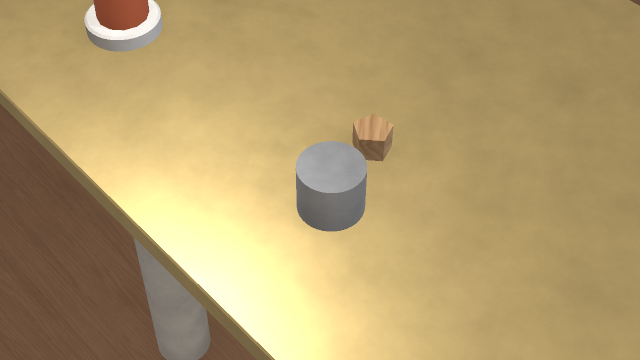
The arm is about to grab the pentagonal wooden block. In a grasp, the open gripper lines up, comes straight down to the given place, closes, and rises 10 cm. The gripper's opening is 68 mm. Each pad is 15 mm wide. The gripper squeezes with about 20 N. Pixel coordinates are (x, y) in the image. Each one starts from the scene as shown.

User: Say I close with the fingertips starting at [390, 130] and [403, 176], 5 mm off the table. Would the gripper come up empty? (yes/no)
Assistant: yes

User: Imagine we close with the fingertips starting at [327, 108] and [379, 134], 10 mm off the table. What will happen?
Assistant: A finger hits the pentagonal wooden block on the way in.

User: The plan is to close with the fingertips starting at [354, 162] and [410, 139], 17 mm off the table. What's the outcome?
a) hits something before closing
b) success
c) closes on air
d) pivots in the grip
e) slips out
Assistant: a

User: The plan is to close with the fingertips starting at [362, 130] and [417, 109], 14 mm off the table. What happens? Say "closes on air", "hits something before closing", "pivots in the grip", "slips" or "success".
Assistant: hits something before closing

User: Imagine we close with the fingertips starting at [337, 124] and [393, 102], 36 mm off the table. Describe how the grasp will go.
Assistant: The fingers miss it, and close on air.

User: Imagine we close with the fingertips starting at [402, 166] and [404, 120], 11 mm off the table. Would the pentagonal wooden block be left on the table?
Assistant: Yes.

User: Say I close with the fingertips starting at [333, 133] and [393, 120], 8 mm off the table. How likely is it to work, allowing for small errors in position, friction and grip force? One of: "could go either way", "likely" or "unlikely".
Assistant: could go either way
